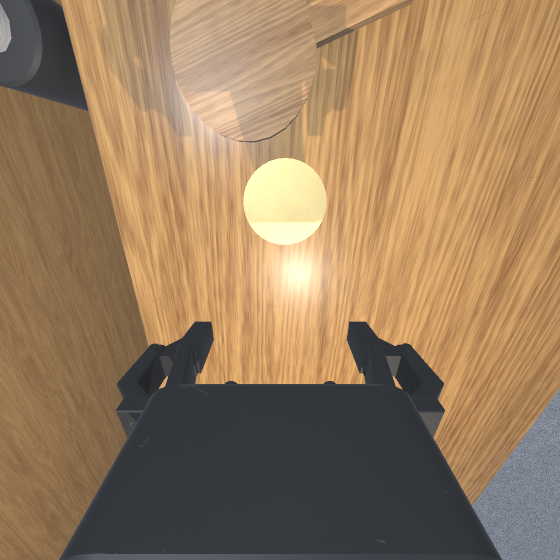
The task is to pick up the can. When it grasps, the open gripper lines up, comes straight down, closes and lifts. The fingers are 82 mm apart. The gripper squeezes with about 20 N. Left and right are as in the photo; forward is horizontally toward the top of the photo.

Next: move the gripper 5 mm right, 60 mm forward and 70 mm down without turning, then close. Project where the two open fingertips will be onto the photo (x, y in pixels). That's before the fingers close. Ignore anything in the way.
(233, 210) and (340, 210)

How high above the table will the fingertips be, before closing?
104 mm

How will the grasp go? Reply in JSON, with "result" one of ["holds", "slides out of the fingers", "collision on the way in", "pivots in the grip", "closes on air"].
{"result": "holds"}
